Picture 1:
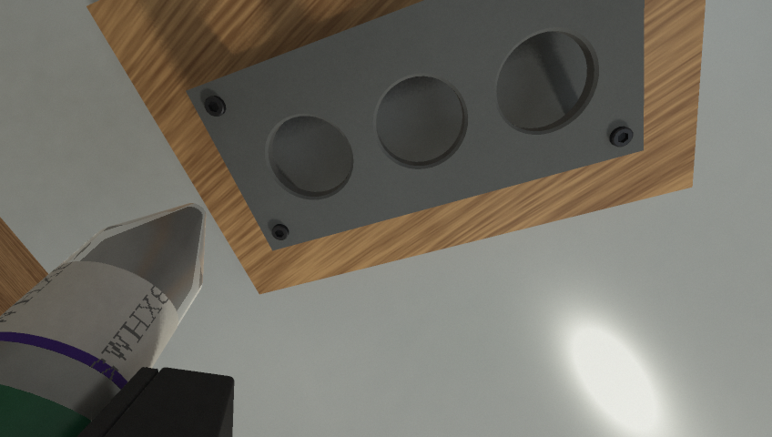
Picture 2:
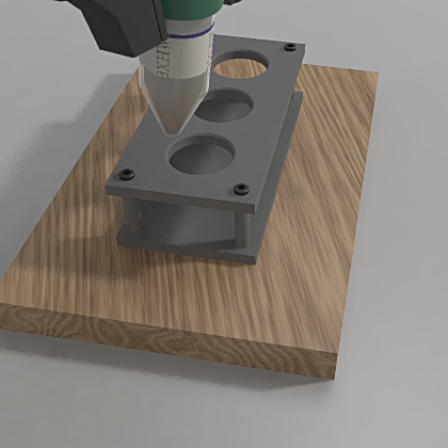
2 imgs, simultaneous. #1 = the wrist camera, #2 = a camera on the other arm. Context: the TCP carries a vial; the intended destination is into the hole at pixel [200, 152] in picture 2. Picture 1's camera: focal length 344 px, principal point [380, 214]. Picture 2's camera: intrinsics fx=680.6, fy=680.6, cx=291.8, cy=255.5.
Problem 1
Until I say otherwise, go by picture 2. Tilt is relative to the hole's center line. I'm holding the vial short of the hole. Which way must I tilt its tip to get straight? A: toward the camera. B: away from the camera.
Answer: A
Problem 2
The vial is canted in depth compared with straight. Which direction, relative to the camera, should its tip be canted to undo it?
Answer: Toward the camera
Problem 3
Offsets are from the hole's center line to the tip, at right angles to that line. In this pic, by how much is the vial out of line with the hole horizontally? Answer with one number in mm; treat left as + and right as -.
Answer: +8.1 mm
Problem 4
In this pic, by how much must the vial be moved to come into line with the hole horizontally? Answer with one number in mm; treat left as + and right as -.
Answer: -8.1 mm
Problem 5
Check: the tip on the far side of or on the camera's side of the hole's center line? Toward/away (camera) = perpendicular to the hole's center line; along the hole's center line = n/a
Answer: camera's side
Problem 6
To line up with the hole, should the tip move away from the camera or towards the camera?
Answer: away
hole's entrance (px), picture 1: [309, 159]
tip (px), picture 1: [194, 212]
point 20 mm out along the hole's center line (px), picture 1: [287, 187]
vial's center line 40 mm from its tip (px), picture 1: [34, 402]
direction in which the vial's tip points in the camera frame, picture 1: [0.05, -0.58, 0.81]
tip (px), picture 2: [172, 131]
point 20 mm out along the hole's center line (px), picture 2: [196, 101]
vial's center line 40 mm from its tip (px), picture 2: [177, 6]
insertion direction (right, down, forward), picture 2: [-0.03, 0.71, 0.71]
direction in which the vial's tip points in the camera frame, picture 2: [-0.16, 0.64, 0.75]
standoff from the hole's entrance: 22.3 mm
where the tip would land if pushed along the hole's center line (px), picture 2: [178, 191]
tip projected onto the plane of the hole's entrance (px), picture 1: [237, 176]
